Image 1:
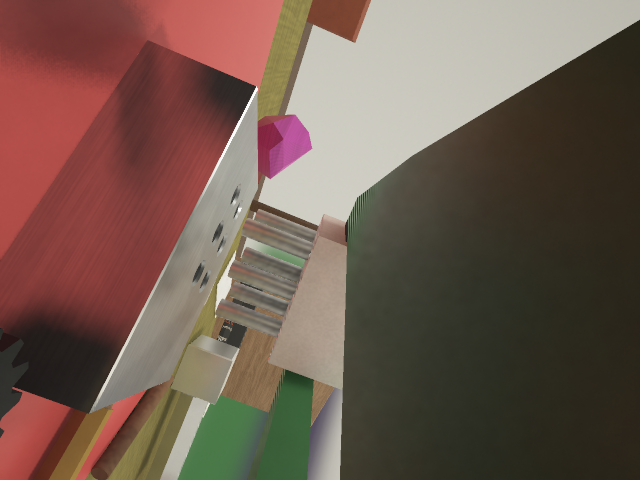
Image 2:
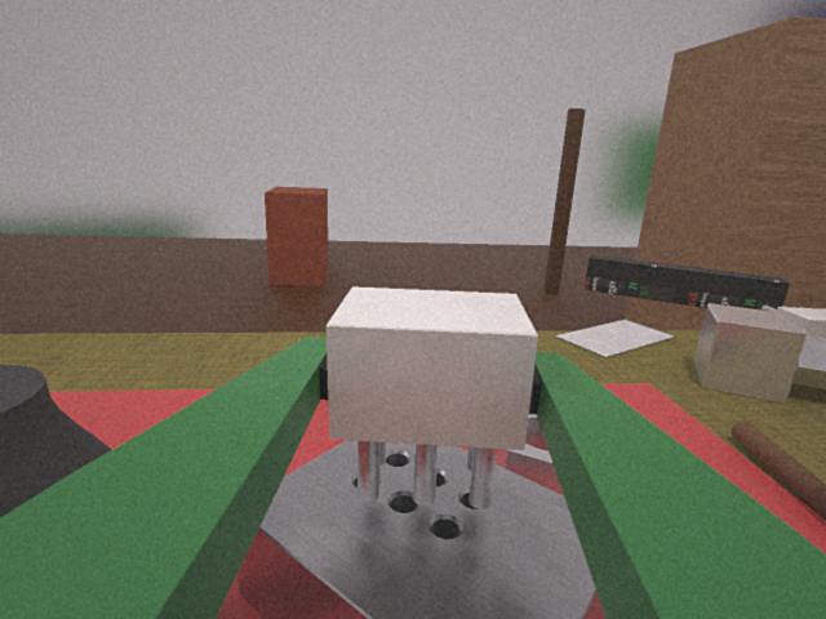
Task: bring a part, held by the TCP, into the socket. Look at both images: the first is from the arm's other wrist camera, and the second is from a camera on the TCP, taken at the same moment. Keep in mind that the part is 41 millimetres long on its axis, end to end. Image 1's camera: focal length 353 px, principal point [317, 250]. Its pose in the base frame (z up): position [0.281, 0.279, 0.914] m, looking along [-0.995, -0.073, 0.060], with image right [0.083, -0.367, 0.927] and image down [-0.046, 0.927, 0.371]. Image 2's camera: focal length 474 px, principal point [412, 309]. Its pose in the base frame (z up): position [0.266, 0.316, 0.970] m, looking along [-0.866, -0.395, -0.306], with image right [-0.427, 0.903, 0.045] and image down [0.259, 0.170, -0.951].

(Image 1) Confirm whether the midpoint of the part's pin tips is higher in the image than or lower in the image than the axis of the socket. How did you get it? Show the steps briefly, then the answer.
Leading end at [238, 260], socket at [220, 239]
Gap along the axis ≈ 7.9 mm
Pushed straight in, it lands at [211, 250]
Its miss has a component of 13.3 px toward the bottom of the picture
Scale that way ≈ 3.54 px/mm
Offset = 13.3 / 3.54 = 3.8 mm
Answer: lower

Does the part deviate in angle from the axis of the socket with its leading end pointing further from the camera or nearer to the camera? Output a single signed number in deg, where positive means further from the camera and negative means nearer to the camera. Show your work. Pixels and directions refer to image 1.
Leading end at [238, 260]
30 mm back along its center line: [338, 299]
If it were straight, that would be at [338, 300]
The difference has a component of 0.3 px nearer to the camera
At about 0.59 px/mm, that's 0.3 / 0.59 = 0.5 mm
Its rear end leans asin(0.5 / 30) = 1° that way, so its leading end points further from the camera
Answer: +1

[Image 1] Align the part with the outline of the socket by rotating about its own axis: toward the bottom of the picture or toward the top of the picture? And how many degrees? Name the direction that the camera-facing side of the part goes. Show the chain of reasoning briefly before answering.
Across its leading end, its midline runs from [224, 302] to [252, 215]
Matched to the socket, that would run from [217, 307] to [256, 217]
So it's rolled about 35° toward the bottom of the picture
Answer: up, 35°

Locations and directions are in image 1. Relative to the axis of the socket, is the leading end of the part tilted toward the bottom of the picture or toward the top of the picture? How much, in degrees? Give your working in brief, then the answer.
Leading end at [238, 260]
30 mm back along its center line: [338, 299]
If it were straight, that would be at [338, 300]
The difference has a component of 1.3 px toward the top of the picture
At about 3.58 px/mm, that's 1.3 / 3.58 = 0.4 mm
Its rear end leans asin(0.4 / 30) = 1° that way, so its leading end points toward the bottom of the picture
Answer: down, 1°

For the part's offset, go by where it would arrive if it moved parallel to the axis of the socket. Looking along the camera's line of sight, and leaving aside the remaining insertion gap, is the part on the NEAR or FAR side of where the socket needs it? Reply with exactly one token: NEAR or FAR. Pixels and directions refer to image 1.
NEAR

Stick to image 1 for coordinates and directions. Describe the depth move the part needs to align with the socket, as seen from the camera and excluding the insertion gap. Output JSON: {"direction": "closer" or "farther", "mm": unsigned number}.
{"direction": "farther", "mm": 5.7}
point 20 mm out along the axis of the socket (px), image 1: [284, 264]
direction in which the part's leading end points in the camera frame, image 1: [-0.93, -0.36, -0.05]
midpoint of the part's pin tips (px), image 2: [425, 479]
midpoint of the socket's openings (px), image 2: [419, 488]
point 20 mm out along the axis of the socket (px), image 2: [423, 417]
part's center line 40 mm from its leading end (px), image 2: [432, 312]
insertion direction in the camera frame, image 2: [-0.04, 0.95, 0.31]
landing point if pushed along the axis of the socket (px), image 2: [423, 508]

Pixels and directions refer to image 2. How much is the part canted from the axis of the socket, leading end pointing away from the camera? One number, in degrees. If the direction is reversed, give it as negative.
+1
